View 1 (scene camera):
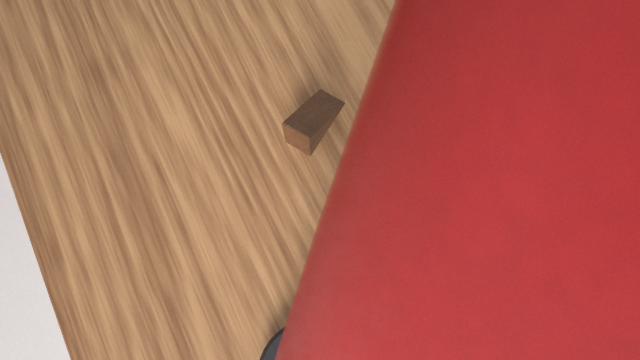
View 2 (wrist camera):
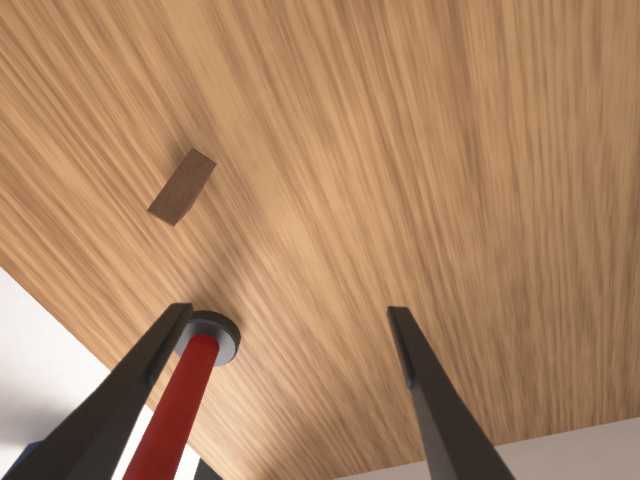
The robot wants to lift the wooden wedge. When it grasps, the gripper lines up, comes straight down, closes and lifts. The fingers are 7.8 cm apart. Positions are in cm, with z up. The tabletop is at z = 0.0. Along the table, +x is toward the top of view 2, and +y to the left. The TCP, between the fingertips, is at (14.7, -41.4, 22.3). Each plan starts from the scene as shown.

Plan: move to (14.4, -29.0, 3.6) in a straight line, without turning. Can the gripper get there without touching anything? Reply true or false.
true

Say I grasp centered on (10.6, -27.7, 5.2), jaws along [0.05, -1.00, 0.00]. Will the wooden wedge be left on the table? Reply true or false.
true
